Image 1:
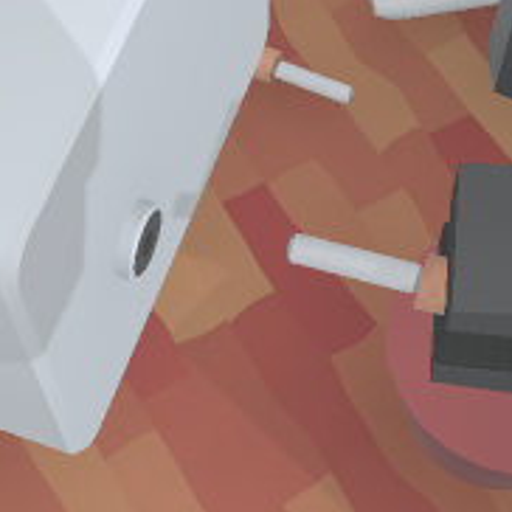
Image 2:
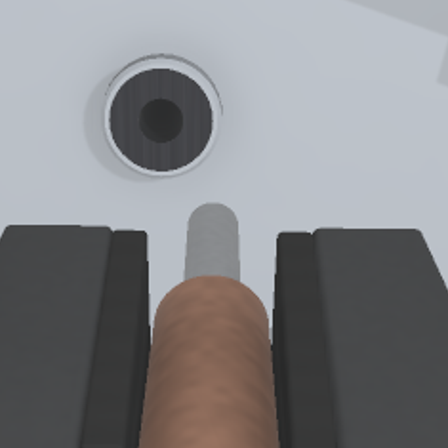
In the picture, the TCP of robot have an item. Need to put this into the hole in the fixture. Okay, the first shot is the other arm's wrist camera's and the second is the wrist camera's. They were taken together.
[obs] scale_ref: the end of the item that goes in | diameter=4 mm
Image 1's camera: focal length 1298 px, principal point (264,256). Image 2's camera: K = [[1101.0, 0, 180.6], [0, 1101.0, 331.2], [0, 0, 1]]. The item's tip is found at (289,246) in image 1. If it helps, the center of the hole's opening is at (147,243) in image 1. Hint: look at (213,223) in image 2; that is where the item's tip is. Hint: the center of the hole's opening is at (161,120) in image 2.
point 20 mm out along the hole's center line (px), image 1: (284,286)
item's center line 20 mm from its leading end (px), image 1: (435,284)
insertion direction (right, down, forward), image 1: [-0.94, -0.30, 0.15]
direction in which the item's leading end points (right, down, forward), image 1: [-0.96, -0.25, 0.13]
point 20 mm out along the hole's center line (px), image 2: (148,180)
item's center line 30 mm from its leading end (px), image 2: (209,427)
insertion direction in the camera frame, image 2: [0.03, -0.41, 0.91]
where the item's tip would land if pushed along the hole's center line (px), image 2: (213,159)
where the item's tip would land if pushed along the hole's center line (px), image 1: (154,203)
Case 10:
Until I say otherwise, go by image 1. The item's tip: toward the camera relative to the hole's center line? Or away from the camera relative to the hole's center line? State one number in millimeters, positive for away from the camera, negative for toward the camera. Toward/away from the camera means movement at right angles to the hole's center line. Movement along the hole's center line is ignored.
-3.0
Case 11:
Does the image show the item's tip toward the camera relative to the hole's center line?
yes
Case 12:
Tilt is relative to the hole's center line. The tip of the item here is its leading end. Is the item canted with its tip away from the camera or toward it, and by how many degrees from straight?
Tip toward the camera, 2°
